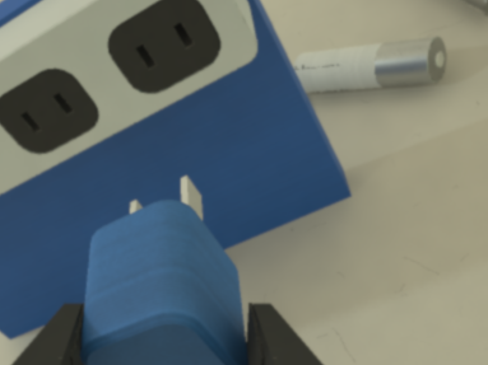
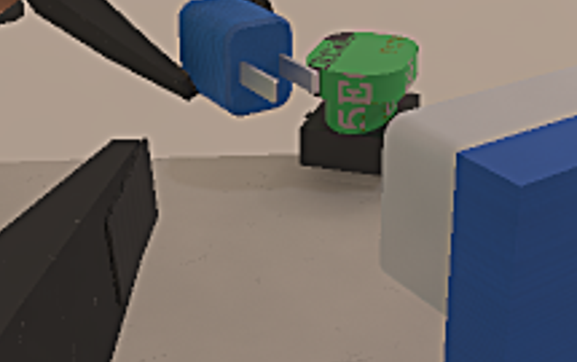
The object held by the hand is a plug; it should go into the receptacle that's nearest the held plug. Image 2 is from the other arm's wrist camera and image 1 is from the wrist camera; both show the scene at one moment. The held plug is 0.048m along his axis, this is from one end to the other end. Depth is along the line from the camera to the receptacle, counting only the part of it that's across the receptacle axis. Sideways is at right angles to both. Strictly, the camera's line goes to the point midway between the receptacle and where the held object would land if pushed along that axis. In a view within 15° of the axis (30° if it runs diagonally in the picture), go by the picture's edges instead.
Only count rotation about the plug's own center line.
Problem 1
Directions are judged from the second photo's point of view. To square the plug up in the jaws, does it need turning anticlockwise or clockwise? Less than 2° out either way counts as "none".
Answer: anticlockwise
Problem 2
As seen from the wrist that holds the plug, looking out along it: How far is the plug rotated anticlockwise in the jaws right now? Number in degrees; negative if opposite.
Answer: 31
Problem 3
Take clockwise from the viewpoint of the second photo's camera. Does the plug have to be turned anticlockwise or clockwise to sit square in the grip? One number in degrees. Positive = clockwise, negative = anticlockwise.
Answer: -31
